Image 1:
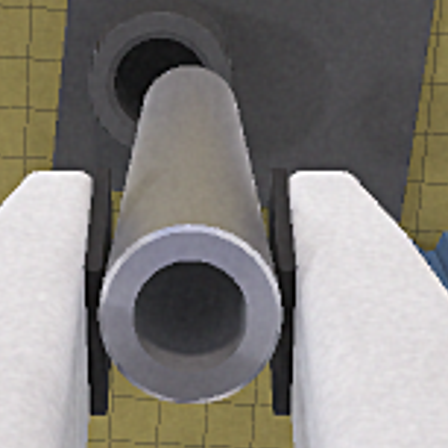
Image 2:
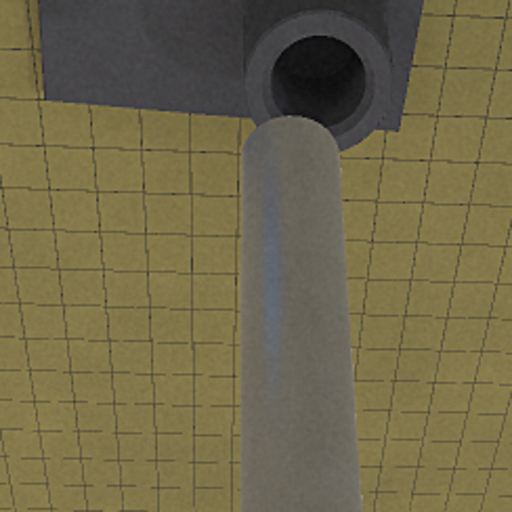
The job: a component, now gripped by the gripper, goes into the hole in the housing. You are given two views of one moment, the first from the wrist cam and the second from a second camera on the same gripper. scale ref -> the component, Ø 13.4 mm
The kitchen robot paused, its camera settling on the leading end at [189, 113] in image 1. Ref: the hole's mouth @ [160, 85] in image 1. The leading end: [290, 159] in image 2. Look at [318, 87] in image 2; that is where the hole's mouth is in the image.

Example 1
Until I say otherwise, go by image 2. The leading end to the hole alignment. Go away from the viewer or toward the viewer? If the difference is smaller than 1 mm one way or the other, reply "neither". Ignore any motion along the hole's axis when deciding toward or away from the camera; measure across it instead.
neither
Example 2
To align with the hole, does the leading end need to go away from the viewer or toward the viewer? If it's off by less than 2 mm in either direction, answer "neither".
neither
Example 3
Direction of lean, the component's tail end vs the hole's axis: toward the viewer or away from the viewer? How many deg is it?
away, 5.1 degrees
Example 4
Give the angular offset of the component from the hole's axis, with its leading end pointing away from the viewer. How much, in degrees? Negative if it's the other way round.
-5.1
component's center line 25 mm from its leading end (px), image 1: [189, 139]
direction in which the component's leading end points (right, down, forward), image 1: [0.00, -0.21, 0.98]
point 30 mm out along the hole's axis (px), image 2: [325, 208]
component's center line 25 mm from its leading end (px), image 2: [294, 288]
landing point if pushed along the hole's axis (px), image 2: [288, 87]
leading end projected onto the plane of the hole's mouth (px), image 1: [189, 87]
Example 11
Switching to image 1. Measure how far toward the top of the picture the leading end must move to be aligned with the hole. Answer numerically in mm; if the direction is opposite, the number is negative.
0.2
